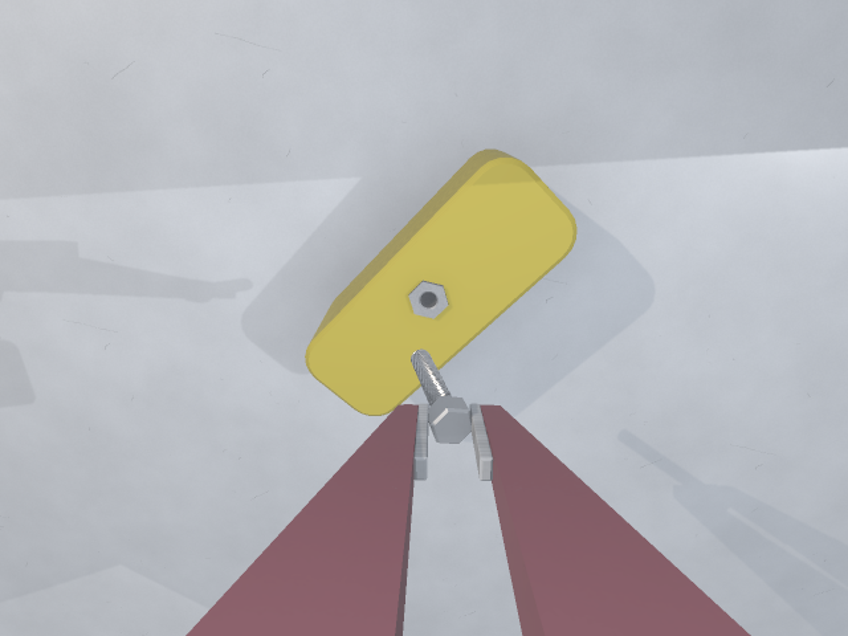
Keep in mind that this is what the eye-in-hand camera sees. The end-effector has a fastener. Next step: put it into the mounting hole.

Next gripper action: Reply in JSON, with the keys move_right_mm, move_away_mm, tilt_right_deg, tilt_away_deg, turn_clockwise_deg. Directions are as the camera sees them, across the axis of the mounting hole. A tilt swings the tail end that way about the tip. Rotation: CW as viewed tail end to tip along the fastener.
{"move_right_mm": 1.7, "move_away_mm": -2.0, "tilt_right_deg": -14, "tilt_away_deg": 0, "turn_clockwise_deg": 0}
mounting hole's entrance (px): (428, 300)
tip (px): (420, 357)
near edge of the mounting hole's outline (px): (428, 292)
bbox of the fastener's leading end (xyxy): [410, 349, 430, 366]
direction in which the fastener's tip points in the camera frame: [-0.22, -0.38, 0.90]
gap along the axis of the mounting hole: 42.1 mm
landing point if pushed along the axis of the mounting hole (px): (423, 305)
